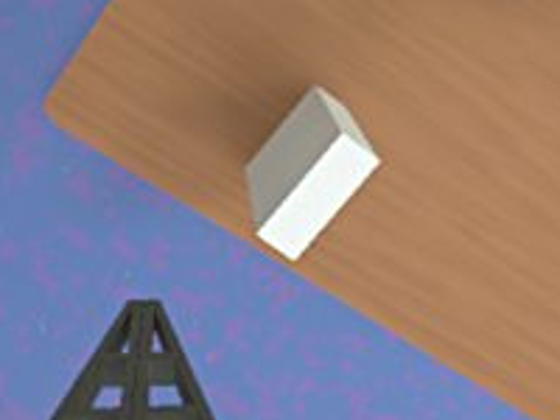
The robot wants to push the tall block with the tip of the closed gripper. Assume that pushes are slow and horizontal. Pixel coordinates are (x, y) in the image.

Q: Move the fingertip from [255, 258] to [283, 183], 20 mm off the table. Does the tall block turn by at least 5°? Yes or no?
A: No
